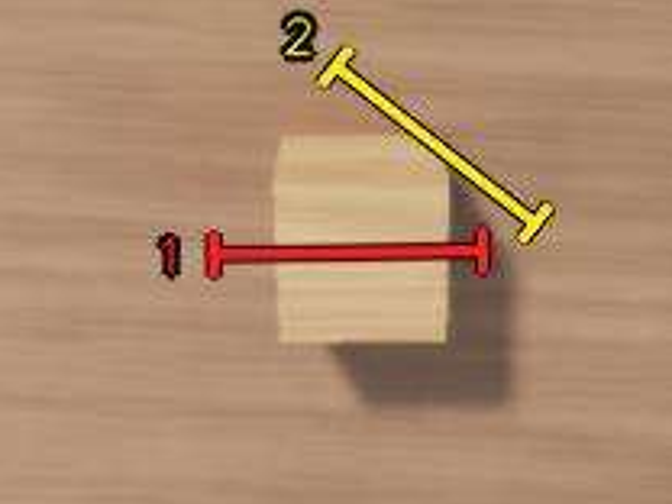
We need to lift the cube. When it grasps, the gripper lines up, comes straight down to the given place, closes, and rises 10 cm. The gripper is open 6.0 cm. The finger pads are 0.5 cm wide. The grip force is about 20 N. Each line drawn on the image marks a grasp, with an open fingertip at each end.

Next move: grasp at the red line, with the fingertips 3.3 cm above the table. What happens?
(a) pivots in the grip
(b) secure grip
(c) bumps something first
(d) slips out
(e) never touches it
b
